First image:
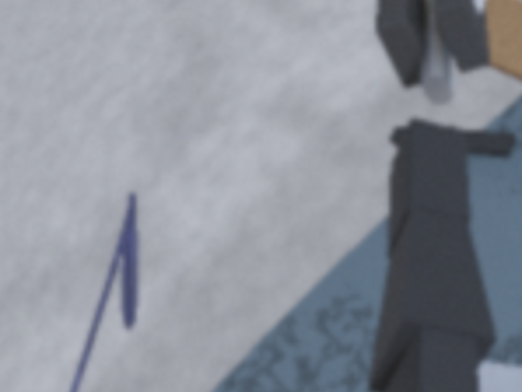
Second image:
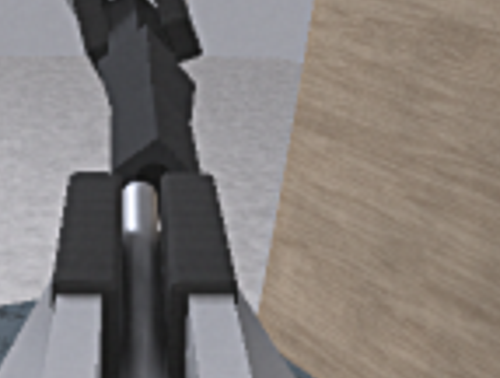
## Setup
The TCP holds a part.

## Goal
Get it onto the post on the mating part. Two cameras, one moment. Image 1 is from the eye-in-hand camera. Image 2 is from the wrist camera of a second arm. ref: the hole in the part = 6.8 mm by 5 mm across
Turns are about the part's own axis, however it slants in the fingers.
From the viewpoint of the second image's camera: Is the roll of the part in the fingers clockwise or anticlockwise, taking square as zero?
Anticlockwise

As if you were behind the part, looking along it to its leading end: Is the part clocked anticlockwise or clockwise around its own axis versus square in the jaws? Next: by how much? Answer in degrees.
Clockwise, 19 degrees

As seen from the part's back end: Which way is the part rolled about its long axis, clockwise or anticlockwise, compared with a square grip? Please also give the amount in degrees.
Clockwise, 19 degrees

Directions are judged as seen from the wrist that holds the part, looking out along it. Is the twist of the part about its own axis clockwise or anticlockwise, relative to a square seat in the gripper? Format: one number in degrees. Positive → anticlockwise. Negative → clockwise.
-19
